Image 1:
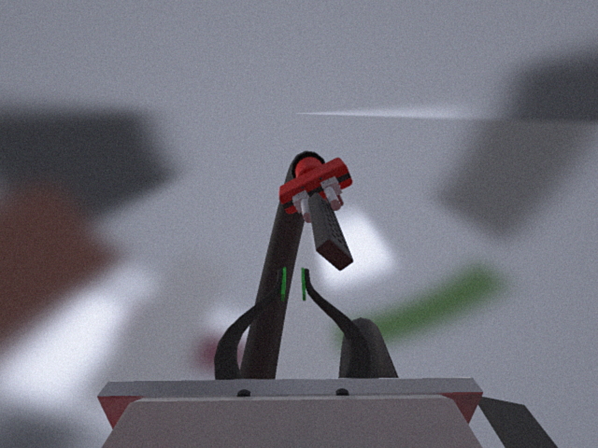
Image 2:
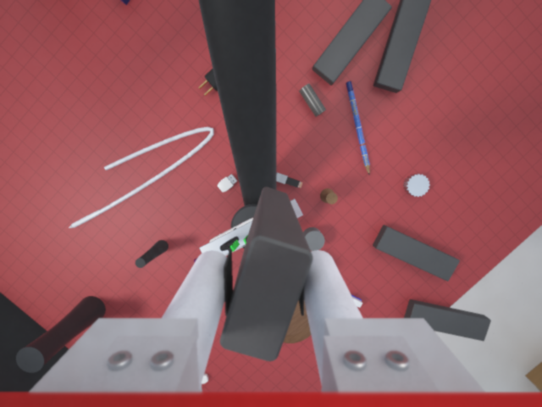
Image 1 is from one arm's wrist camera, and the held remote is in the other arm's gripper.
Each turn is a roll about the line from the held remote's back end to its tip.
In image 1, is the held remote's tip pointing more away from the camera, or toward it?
toward
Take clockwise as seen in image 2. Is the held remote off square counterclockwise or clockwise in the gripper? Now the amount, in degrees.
clockwise, 18°
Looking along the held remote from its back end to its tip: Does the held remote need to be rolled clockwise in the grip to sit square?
no
